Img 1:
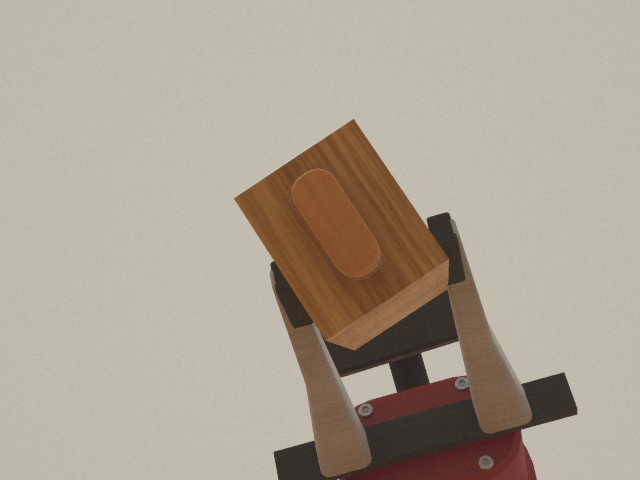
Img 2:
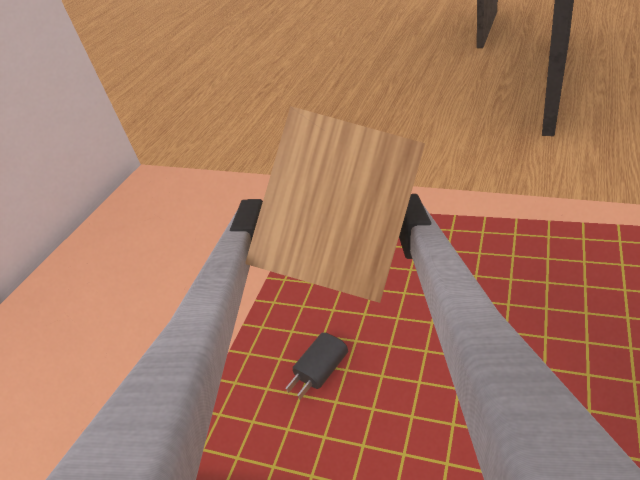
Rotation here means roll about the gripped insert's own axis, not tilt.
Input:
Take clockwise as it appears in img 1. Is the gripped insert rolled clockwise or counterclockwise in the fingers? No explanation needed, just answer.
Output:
counterclockwise
